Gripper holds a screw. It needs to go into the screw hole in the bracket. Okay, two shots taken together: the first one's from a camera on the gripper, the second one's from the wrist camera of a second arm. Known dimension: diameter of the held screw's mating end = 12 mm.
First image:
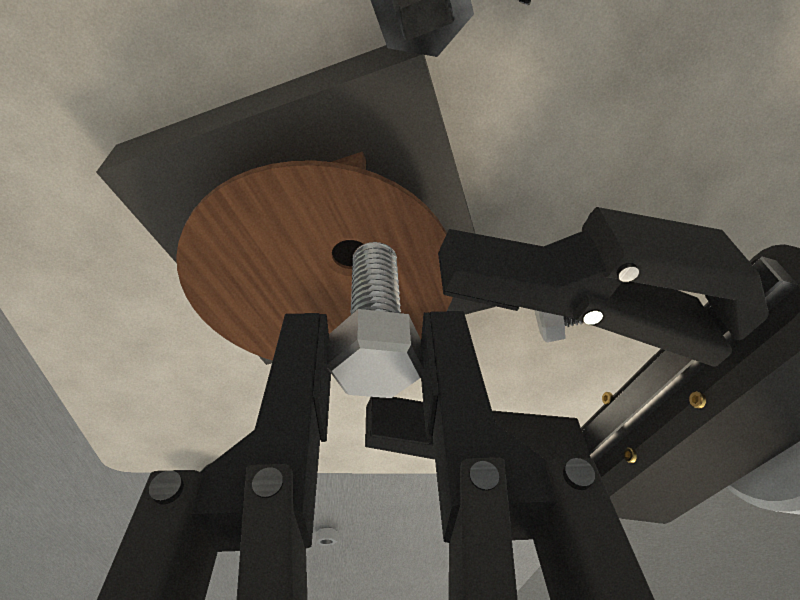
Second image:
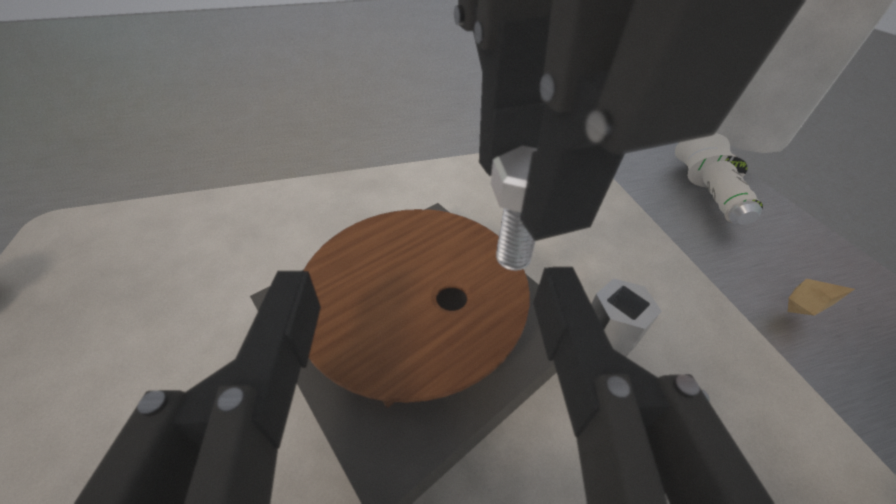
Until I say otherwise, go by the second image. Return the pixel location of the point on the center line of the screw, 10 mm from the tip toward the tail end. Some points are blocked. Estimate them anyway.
[517, 237]
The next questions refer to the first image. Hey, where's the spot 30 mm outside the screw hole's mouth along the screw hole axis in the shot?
[347, 327]
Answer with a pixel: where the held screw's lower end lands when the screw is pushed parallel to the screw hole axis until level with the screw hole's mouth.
[374, 207]
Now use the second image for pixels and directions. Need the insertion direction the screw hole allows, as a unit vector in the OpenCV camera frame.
[-0.01, 0.69, 0.72]
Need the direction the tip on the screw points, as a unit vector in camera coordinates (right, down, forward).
[-0.01, 0.69, 0.72]
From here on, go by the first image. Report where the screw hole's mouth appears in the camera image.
[350, 257]
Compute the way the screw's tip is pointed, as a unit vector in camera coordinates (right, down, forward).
[-0.05, -0.70, 0.71]
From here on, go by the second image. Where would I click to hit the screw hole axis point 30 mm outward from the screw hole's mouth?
[452, 240]
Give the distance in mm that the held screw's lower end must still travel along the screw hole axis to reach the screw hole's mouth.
23 mm
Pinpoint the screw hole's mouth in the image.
[451, 295]
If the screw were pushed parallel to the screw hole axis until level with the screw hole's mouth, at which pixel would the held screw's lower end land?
[505, 298]
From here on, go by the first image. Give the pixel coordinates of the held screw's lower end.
[374, 258]
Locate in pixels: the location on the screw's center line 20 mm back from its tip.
[375, 313]
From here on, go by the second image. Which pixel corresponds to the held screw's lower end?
[513, 258]
